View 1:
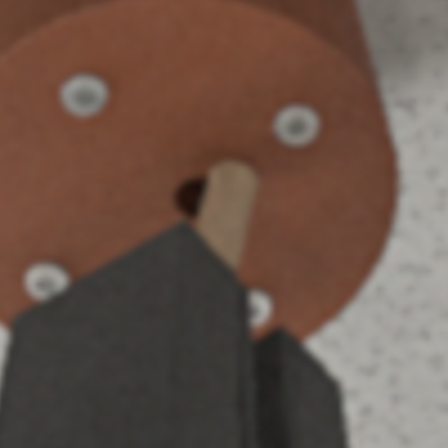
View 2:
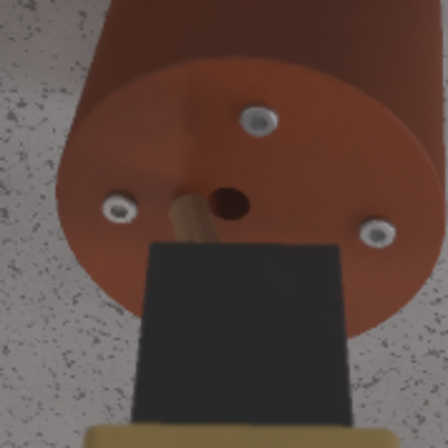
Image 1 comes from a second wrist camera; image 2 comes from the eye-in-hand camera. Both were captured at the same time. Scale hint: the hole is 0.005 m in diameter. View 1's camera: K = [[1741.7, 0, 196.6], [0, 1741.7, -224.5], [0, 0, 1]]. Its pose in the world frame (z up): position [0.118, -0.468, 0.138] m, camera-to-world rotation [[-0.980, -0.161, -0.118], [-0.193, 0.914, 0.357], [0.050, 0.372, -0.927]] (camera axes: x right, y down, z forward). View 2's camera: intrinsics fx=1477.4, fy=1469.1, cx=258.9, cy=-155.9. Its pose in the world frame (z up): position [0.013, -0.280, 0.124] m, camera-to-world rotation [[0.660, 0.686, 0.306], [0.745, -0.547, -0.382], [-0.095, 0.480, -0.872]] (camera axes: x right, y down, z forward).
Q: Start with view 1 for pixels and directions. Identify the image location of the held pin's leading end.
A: [235, 176]
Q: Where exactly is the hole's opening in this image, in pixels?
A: [198, 198]
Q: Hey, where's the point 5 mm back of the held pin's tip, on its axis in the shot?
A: [224, 216]
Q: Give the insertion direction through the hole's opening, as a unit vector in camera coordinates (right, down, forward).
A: [-0.05, -0.37, 0.93]
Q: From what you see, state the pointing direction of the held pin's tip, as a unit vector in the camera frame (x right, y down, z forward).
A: [0.21, -0.57, 0.79]
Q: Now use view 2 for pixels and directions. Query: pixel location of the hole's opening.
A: [228, 203]
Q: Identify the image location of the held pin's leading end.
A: [188, 208]
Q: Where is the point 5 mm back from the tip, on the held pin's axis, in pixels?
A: [197, 236]
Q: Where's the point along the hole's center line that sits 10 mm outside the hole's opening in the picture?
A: [218, 267]
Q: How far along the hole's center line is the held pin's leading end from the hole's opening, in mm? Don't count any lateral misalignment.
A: 0.8 mm
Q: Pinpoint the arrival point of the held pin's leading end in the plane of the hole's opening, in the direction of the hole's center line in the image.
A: [189, 202]
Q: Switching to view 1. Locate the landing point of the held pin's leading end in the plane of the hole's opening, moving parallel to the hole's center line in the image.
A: [234, 171]
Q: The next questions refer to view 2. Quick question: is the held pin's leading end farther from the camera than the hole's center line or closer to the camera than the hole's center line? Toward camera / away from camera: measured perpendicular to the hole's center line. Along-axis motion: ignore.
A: farther
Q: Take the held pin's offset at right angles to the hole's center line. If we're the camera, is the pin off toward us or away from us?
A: away from us
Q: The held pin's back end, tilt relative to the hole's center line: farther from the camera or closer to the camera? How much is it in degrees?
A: 5° closer
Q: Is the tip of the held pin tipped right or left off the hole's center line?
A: left
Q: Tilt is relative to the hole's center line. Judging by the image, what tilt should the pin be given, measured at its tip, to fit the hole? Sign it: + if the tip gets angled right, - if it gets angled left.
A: 20°
